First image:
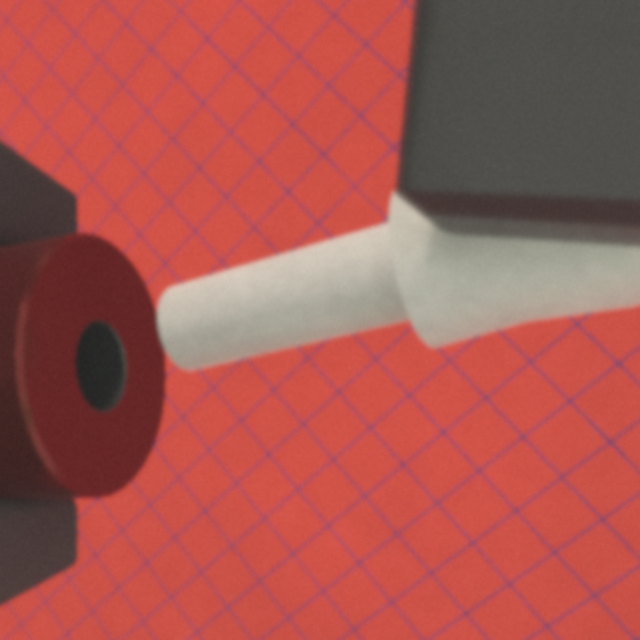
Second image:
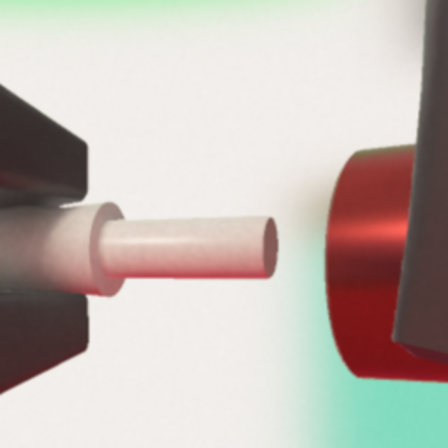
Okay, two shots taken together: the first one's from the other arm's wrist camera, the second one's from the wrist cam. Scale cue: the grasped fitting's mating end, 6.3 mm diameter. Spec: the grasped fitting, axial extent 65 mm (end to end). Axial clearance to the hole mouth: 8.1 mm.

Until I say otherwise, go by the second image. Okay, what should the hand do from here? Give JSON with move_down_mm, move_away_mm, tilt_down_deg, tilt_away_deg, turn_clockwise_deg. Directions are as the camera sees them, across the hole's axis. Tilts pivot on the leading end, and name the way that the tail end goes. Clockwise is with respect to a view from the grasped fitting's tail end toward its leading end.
{"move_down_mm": 2.0, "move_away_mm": 1.8, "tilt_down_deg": 2, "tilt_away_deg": 7, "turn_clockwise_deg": 0}
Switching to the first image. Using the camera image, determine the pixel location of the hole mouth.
x=101, y=366
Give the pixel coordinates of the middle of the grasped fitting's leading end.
x=179, y=329
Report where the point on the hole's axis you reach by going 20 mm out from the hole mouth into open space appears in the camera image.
x=349, y=344
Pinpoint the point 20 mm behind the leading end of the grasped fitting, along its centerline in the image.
x=465, y=254
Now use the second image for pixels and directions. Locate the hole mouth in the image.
x=361, y=265
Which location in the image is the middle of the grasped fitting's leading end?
x=270, y=247
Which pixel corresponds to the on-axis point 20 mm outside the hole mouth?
x=171, y=270
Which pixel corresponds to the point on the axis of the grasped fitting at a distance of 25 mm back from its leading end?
x=49, y=250
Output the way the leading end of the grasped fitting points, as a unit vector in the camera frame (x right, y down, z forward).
[0.86, 0.04, -0.51]
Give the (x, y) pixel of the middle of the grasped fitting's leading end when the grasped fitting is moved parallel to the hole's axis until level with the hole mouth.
x=355, y=243
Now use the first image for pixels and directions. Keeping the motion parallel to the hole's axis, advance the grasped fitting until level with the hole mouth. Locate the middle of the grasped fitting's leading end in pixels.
x=88, y=339
